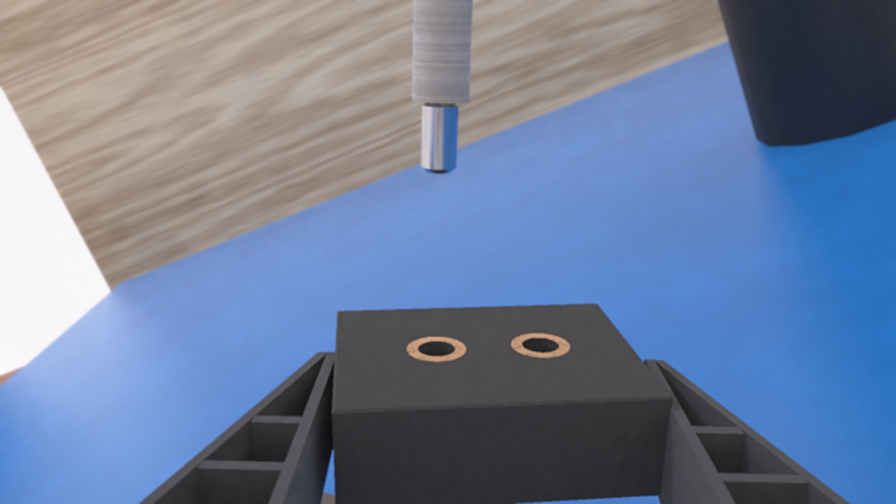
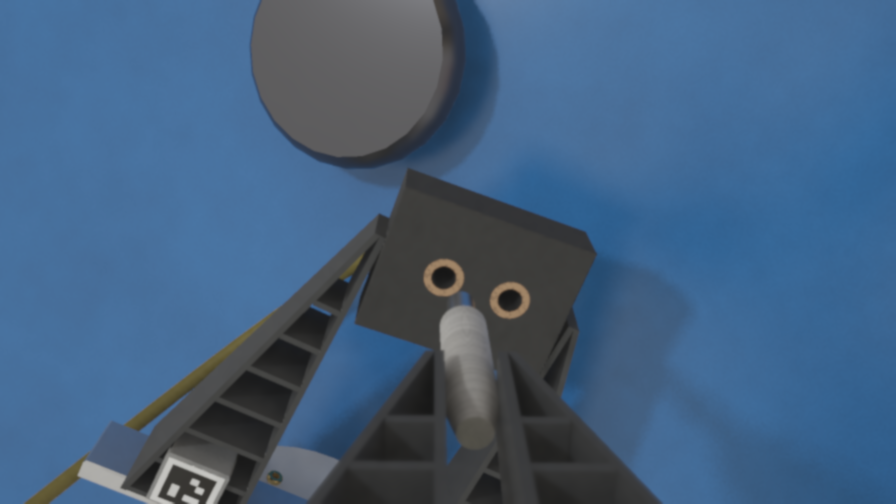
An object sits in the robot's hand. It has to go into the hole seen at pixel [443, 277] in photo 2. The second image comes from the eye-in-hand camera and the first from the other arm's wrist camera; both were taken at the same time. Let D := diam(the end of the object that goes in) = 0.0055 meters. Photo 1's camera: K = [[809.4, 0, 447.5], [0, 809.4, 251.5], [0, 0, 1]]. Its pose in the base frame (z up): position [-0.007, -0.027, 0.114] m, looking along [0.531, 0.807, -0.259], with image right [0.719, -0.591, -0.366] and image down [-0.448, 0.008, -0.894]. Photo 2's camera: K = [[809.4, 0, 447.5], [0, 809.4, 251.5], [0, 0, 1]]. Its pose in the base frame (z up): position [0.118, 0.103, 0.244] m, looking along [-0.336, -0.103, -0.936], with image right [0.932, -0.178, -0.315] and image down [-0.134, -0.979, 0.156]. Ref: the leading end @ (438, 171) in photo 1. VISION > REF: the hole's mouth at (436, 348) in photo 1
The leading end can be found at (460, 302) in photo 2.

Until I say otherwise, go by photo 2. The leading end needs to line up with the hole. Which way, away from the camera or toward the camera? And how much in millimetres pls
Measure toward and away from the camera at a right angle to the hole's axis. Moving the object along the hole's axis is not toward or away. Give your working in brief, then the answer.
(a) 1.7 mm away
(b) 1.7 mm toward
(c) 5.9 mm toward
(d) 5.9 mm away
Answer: Photo 2: leading end at (460, 302), hole at (443, 277)
Photo 1: leading end at (438, 171), hole at (436, 348)
Let g be the gap along the axis, d the offset away from photo 2's camera, and s the offset to the right in photo 2
s ≈ 3.4 mm
In photo 2 it looks 5.0 mm out along the axis: 0.39 g + 0.92 d - 0.02 s = 5.0
In photo 1 it looks 27.4 mm out along the axis: 0.91 g - 0.36 d + 0.2 s = 27.4
Solving: g = 27.0 mm, d = -5.9 mm
Answer: d
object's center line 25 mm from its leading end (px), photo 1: (443, 3)
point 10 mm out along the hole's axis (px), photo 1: (437, 289)
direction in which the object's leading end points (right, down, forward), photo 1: [-0.03, 0.96, 0.29]
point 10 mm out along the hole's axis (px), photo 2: (444, 295)
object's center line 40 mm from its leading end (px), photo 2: (472, 410)
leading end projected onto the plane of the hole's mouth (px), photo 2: (457, 253)
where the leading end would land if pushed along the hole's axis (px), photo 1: (437, 331)
